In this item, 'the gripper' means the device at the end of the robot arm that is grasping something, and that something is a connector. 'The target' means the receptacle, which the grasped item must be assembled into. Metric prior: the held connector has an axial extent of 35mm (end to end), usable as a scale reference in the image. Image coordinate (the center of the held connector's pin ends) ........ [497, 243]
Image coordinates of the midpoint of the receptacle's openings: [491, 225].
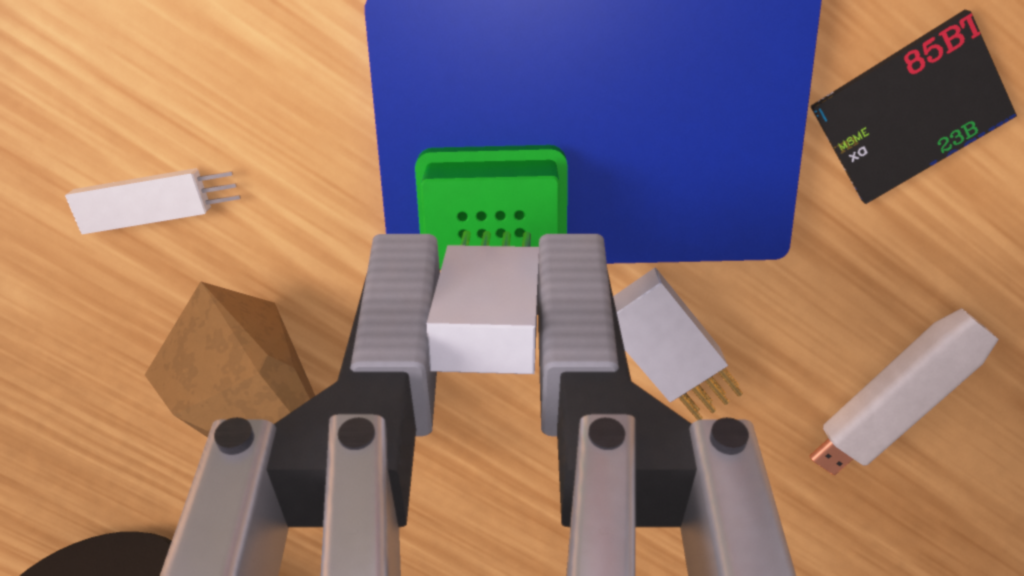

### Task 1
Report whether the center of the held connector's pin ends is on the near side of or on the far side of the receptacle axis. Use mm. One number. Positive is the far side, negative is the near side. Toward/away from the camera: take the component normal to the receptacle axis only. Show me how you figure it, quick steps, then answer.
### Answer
Tip at [497, 243], receptacle at [491, 225]
Gap along the axis ≈ 8.9 mm
Pushed straight in, it lands at [497, 224]
Its miss has a component of 0.6 px to the near side
Scale that way ≈ 5.03 px/mm
Offset = 0.6 / 5.03 = 0.1 mm
Answer: -0.1
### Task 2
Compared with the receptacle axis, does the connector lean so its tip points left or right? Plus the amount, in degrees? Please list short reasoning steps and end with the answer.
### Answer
Tip at [497, 243]
30 mm back along its center line: [483, 332]
If it were straight, that would be at [494, 324]
The difference has a component of 9.8 px left
At about 6.93 px/mm, that's 9.8 / 6.93 = 1.4 mm
Its rear end leans asin(1.4 / 30) = 3° that way, so its tip points right
Answer: Right, 3°
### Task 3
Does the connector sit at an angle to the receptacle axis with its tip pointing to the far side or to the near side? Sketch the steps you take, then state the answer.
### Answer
If it were straight, the connector would be seen about 23° from end-on
It's seen about 26° from end-on
Its rear end leans 26 - 23 = 3° to the far side, so its tip points to the near side
Answer: Near side
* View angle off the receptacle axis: 22°
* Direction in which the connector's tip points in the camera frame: [0.05, -0.47, 0.88]
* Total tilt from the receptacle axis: 4°
